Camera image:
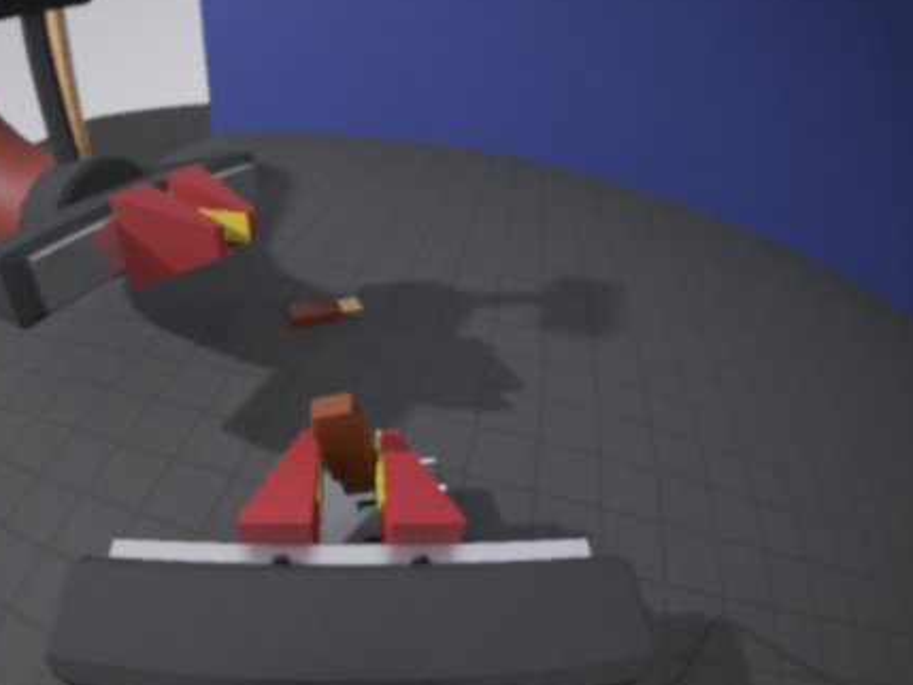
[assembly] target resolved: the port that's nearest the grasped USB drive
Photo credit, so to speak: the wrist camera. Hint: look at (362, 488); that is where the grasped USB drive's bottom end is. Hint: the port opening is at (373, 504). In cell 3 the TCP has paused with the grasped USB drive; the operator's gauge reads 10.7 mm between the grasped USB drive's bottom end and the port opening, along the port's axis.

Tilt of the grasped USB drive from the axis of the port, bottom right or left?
Right
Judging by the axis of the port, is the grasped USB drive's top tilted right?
No
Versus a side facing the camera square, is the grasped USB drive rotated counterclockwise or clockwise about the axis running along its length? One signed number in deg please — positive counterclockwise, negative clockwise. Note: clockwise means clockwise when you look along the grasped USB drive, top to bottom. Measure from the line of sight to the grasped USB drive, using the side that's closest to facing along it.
-16
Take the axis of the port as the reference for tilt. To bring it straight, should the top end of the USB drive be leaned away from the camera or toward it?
Lean it 4 degrees away from the camera.
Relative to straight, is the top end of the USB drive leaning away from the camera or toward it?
It leans 4 degrees toward the camera.
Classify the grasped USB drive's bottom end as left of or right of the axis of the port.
Left
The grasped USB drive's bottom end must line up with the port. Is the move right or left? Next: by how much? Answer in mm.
Right, 4.3 mm
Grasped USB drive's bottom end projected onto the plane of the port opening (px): (361, 506)
